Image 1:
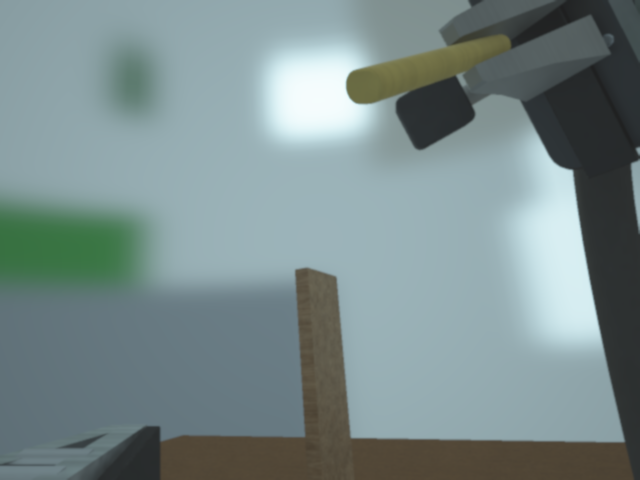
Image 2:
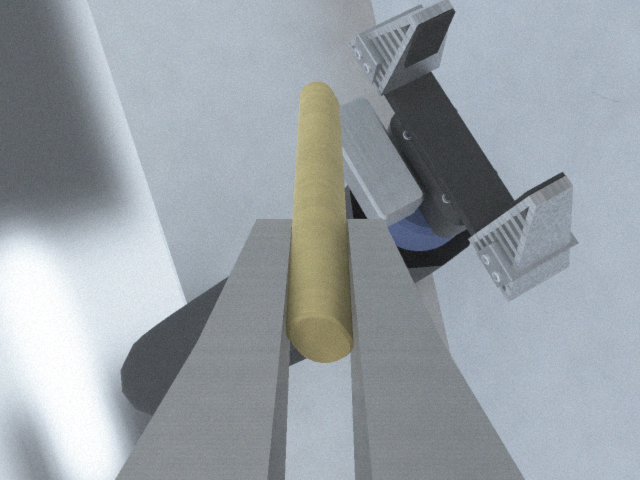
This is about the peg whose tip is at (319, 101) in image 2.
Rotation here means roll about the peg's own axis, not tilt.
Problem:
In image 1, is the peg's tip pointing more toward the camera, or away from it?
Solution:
toward
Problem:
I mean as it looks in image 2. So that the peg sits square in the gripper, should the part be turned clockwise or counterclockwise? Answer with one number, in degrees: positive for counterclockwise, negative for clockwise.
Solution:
-29.2
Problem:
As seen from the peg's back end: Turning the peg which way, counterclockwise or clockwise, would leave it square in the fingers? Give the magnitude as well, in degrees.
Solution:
29.2° clockwise
